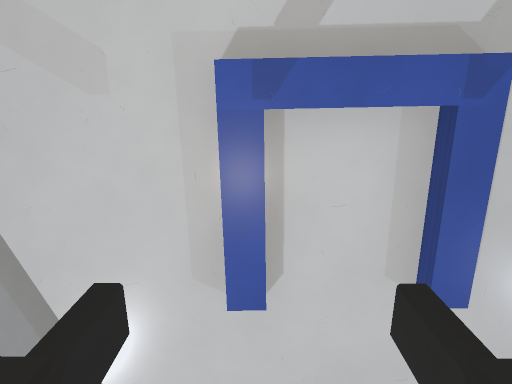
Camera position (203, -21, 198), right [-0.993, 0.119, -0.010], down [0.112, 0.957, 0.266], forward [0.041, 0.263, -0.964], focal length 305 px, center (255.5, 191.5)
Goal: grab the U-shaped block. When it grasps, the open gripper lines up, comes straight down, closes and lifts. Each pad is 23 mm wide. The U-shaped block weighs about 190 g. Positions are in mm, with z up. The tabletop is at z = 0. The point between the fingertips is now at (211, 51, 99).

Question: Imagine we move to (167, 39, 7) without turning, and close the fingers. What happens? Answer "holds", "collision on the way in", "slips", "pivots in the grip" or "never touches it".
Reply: collision on the way in

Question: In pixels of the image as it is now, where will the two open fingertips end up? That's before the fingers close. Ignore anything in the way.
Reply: (247, 196) and (400, 196)

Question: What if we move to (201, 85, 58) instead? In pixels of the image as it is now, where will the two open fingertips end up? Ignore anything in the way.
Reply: (192, 312) and (377, 312)

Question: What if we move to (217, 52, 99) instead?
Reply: (113, 311) and (374, 312)

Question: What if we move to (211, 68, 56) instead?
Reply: (169, 284) and (357, 284)

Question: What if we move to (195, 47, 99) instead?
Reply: (168, 294) and (434, 295)

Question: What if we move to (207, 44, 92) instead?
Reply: (140, 280) and (394, 281)

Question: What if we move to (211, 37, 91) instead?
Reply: (128, 265) and (383, 265)

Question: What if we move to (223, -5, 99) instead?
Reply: (54, 167) and (353, 166)
